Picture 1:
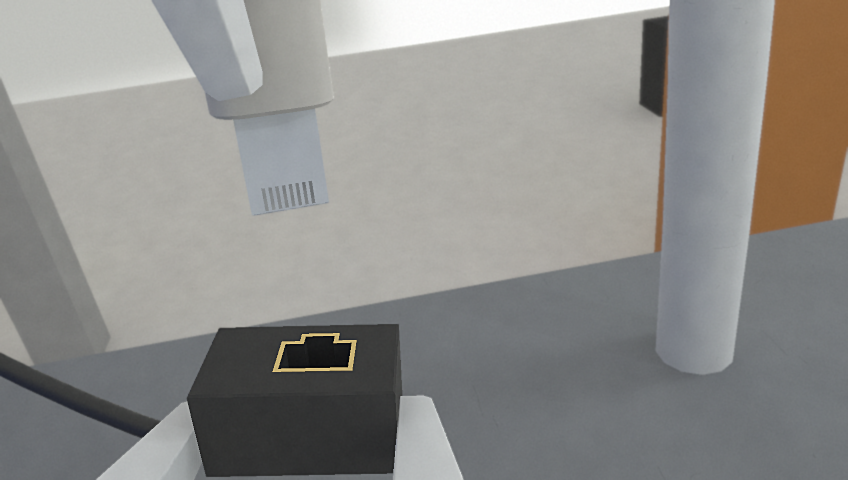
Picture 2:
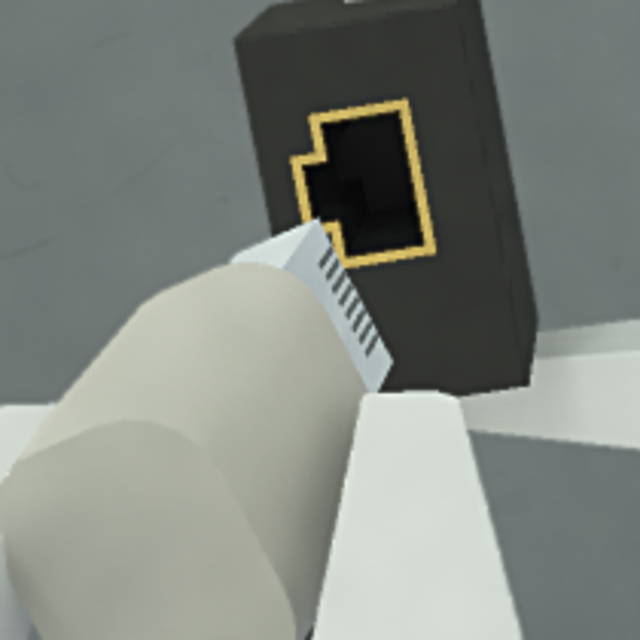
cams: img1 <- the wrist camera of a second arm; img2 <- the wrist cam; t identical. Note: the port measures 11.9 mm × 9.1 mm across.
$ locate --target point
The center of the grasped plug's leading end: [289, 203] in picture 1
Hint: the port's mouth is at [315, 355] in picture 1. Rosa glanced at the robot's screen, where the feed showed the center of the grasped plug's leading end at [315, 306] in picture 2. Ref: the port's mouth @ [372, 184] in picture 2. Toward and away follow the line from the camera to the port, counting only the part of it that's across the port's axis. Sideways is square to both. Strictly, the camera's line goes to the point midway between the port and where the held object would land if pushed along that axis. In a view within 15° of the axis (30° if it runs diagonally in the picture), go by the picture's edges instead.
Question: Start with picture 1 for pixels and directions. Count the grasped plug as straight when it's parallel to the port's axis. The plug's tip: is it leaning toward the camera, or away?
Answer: toward
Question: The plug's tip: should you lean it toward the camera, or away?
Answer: away
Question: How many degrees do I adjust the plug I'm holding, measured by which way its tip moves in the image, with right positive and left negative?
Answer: -2°
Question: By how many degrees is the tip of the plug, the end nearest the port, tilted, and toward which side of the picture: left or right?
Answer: 2° to the right
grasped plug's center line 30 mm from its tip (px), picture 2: [183, 513]
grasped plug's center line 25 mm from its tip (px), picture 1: [260, 36]
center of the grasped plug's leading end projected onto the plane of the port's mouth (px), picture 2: [368, 200]
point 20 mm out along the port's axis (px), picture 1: [303, 255]
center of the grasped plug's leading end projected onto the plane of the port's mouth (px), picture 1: [308, 353]
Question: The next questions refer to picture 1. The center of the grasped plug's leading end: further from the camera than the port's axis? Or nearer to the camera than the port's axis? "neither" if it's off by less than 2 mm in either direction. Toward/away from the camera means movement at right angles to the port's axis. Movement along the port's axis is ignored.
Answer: neither
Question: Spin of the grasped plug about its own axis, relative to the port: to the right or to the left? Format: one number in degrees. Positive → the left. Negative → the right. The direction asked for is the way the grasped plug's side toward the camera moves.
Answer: -16
